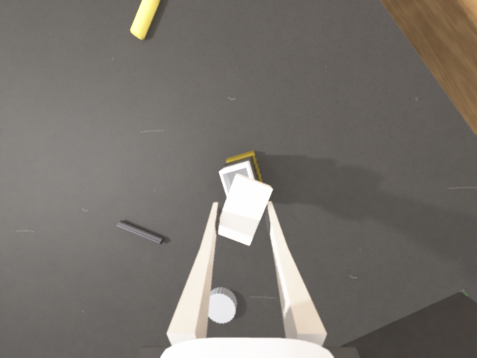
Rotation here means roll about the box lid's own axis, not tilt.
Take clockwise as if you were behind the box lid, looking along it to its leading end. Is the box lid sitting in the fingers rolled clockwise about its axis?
Yes
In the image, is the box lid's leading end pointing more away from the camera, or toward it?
Away
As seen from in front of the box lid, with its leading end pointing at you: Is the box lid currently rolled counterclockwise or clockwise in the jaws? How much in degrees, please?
Counterclockwise, 22 deg
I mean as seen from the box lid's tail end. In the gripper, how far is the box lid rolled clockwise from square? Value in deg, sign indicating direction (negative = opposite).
22
